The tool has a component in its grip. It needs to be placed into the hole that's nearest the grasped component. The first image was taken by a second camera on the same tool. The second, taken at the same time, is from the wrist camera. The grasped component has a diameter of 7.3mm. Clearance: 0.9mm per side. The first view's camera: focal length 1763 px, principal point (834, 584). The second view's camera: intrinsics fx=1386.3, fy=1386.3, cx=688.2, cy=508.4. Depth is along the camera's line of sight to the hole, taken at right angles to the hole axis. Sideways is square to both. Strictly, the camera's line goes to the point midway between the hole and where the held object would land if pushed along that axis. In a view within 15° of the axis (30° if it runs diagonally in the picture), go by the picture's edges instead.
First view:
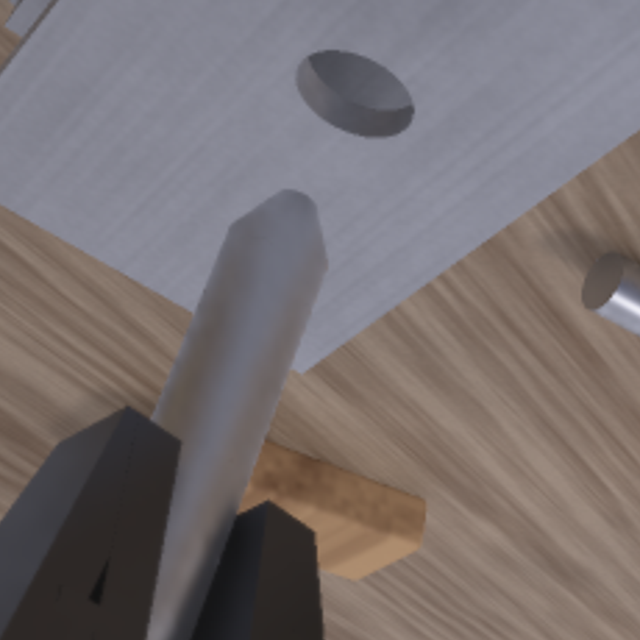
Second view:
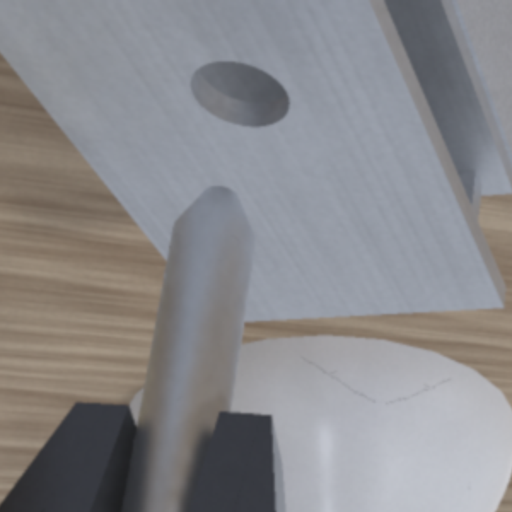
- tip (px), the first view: (296, 203)
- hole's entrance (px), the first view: (355, 95)
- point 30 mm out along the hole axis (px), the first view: (230, 418)
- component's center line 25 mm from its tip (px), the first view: (183, 492)
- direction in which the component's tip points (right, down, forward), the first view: [0.16, -0.87, 0.46]
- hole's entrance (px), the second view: (240, 95)
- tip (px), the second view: (221, 195)
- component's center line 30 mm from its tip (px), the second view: (172, 493)
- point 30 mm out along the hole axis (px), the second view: (187, 370)
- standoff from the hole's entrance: 11 mm
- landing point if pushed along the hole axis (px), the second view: (238, 105)
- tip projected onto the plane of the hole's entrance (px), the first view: (337, 97)
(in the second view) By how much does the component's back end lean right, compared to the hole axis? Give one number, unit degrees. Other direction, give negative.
1
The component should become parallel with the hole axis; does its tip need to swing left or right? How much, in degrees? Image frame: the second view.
right, 1°
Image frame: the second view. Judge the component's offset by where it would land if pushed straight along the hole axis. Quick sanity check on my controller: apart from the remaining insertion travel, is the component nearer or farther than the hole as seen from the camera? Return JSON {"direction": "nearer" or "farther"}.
{"direction": "farther"}
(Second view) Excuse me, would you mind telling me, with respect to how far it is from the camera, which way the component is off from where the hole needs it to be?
Too far from the camera
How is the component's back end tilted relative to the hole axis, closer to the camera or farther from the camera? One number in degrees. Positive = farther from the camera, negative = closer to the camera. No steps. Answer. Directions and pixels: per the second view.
1
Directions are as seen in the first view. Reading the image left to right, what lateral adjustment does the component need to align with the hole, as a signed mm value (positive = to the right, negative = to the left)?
+1 mm
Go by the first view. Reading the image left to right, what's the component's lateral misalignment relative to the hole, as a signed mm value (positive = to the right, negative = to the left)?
-1 mm
